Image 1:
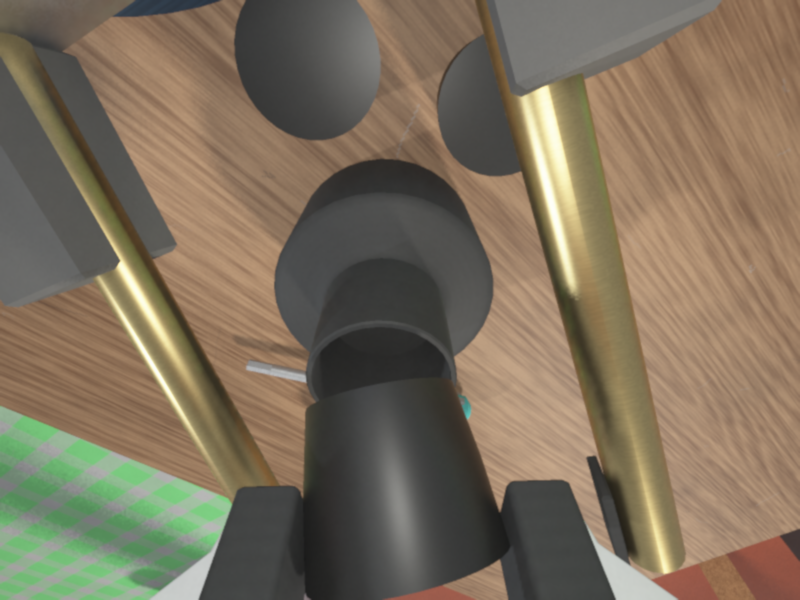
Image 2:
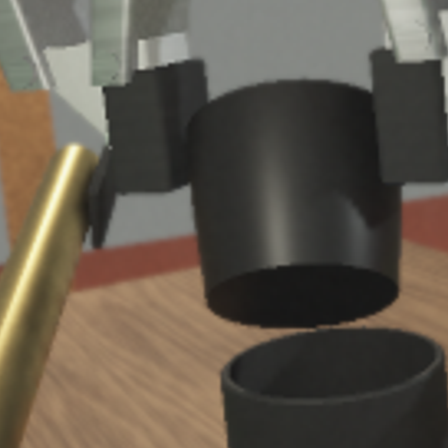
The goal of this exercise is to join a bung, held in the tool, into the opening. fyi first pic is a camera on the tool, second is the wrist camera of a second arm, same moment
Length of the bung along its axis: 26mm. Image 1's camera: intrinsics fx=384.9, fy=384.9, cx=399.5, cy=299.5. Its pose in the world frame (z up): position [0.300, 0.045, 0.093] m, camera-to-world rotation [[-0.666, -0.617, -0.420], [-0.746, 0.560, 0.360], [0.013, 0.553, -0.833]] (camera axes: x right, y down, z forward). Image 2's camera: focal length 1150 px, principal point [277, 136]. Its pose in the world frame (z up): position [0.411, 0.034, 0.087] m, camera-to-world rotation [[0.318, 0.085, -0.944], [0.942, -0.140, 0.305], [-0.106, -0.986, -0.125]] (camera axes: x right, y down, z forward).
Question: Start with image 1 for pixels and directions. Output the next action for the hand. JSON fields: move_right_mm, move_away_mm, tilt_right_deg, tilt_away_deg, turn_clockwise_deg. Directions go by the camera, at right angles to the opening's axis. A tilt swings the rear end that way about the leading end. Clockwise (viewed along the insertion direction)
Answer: {"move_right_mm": 0.0, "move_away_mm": 7.6, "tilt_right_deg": -12, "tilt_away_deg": -33, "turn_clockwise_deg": 0}

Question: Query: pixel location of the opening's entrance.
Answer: [381, 382]

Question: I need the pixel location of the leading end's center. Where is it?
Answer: [380, 398]

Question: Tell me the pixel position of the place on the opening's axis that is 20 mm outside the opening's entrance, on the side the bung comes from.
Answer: [378, 463]

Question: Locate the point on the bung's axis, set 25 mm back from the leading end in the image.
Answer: [407, 552]

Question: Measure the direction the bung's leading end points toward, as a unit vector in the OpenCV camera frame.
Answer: [-0.19, -0.90, 0.39]

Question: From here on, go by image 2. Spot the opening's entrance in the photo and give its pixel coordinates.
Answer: [331, 360]

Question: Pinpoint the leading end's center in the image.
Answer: [302, 298]

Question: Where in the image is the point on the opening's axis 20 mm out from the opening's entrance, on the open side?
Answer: [318, 228]

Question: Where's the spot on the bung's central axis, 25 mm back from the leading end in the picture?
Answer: [293, 141]

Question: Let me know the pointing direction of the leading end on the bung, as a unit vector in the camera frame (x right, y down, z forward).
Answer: [0.05, 0.89, -0.46]

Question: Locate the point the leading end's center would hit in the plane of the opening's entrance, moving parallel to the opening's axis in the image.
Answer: [311, 377]

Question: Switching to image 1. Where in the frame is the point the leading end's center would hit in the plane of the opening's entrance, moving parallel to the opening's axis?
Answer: [382, 356]

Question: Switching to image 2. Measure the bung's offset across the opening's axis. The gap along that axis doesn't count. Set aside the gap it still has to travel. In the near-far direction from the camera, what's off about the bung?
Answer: It's too near the camera.

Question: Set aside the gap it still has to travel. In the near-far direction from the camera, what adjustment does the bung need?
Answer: Move it farther from the camera.

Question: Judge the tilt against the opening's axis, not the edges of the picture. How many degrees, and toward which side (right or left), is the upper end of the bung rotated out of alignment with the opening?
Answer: 2° to the right

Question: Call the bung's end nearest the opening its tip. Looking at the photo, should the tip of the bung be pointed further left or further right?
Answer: It should be pointed further right.
